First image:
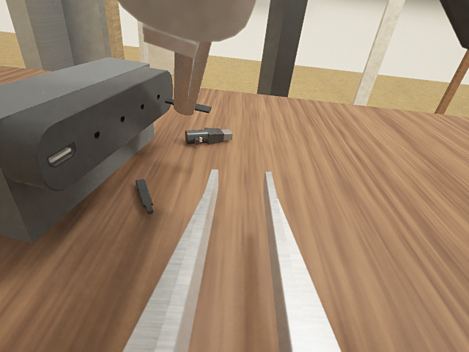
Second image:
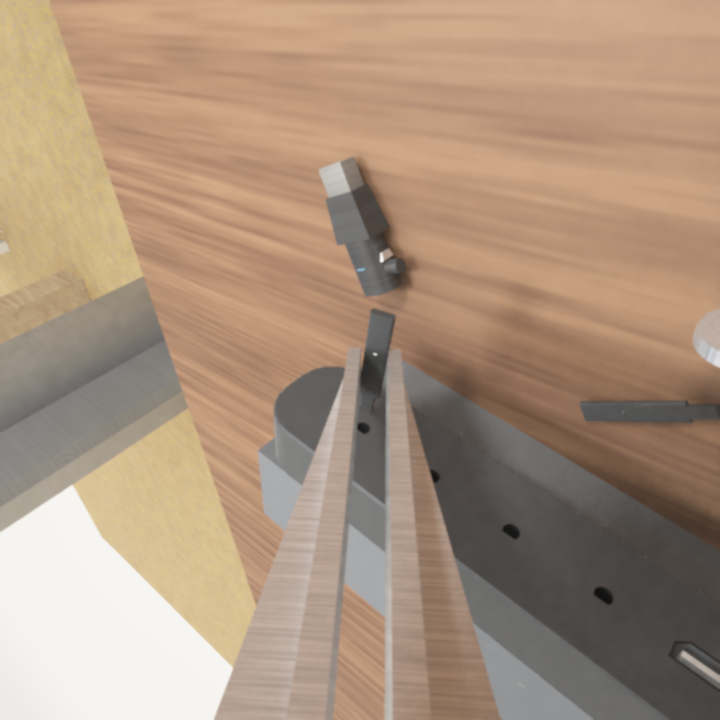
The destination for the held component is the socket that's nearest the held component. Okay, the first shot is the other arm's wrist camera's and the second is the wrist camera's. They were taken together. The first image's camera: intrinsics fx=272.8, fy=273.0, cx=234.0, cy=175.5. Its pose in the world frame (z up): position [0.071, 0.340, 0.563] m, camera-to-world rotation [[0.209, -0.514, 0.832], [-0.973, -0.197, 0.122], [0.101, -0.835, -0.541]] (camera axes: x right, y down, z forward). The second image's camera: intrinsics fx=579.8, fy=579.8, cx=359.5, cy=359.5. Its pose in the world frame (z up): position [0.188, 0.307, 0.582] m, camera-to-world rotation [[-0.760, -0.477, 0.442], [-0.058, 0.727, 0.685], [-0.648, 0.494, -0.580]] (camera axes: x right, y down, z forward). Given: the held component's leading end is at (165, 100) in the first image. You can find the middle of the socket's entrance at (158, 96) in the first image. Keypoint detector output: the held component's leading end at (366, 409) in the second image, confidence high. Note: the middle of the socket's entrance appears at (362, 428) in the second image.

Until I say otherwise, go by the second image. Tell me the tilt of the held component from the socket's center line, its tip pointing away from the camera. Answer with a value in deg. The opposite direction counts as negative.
1

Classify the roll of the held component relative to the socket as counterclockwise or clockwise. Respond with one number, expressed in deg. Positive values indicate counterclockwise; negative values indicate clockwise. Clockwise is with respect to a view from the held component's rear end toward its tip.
22

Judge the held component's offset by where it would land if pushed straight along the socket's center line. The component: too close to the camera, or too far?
Too far

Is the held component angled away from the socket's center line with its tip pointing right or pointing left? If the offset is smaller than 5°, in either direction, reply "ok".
ok

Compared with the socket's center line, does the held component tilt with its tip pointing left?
Yes

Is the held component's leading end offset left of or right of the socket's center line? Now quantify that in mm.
1 mm right
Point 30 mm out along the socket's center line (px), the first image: (199, 103)
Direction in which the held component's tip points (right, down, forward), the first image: [-0.96, -0.24, 0.15]
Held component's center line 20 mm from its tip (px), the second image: (376, 354)
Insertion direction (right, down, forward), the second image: [-0.06, 0.73, 0.68]
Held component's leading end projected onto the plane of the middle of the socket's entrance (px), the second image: (365, 422)
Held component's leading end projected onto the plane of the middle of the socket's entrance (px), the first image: (159, 99)
